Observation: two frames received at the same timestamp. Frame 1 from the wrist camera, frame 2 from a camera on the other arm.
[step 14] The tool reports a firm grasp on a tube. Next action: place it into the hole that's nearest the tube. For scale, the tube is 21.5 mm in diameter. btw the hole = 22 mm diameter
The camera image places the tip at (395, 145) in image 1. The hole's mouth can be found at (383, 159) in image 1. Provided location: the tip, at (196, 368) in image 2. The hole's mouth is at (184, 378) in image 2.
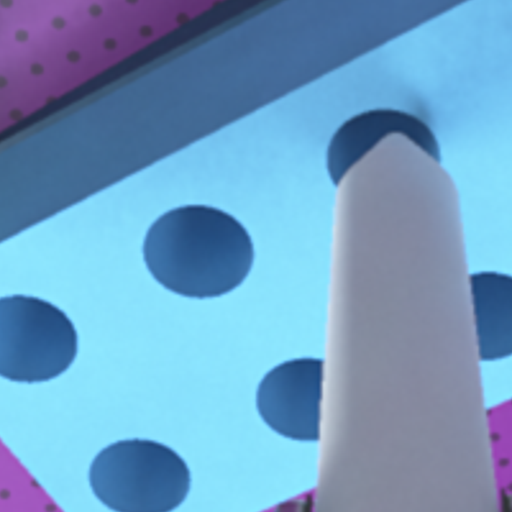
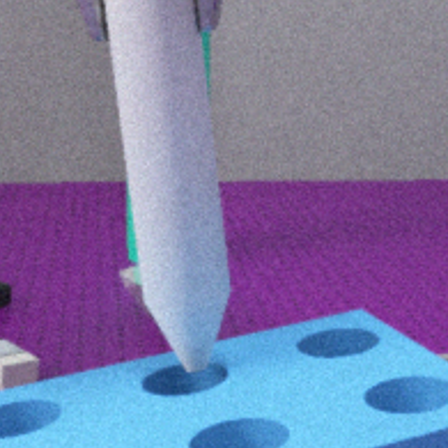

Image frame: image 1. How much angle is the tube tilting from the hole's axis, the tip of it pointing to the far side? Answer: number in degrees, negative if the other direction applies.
0
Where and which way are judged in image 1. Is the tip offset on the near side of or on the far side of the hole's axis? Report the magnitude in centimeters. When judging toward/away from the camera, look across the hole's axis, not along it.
near side, 0.38 cm
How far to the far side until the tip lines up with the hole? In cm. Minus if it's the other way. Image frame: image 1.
0.38
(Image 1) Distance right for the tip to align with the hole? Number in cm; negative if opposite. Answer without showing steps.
-0.23
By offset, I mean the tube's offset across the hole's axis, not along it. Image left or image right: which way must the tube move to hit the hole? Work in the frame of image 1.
Image left
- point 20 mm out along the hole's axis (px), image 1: (384, 221)
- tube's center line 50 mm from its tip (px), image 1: (400, 326)
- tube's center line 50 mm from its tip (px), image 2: (172, 175)
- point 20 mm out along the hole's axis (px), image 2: (175, 302)
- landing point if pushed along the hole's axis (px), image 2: (197, 372)
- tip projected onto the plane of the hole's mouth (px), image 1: (395, 142)
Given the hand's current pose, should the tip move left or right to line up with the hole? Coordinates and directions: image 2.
left
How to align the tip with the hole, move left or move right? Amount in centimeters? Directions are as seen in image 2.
left, 0.32 cm
